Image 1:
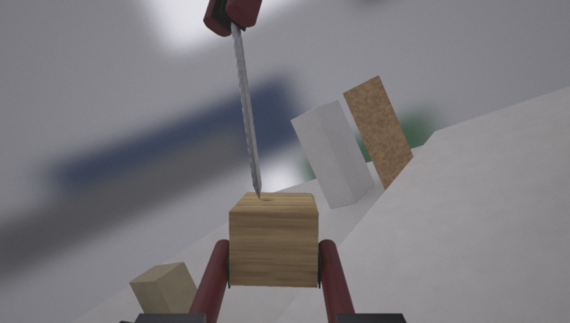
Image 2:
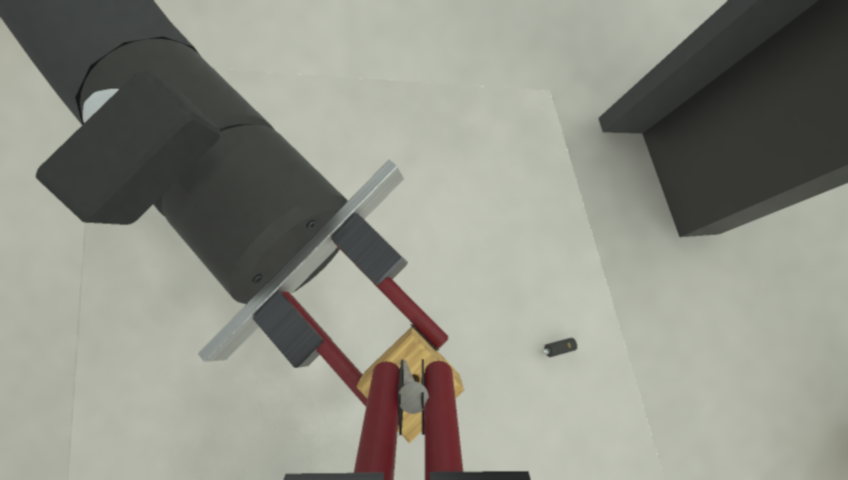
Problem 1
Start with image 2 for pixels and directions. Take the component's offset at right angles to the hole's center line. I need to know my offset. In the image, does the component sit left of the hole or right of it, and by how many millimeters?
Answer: Left of it, 4.6 mm
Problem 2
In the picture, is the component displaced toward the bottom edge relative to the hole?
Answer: No
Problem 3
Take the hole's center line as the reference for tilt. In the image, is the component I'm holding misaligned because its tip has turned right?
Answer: No
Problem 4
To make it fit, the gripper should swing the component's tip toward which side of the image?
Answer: Right
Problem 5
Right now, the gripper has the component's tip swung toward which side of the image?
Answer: Left
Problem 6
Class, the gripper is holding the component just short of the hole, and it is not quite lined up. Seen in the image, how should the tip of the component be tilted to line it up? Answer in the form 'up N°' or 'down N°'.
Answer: up 6.2°
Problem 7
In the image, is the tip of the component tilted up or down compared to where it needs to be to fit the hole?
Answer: down
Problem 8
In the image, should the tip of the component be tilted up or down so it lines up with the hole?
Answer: up
